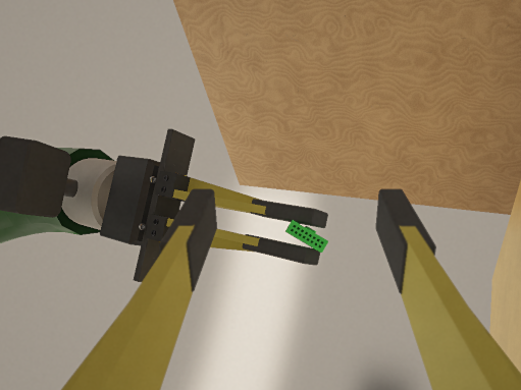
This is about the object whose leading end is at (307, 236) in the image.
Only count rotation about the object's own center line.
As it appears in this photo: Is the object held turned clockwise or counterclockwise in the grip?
clockwise
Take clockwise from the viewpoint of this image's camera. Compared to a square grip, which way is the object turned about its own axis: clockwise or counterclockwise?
clockwise
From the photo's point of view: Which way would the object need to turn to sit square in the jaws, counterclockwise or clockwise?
counterclockwise
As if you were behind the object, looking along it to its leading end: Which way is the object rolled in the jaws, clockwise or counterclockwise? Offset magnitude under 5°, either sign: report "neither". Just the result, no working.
counterclockwise
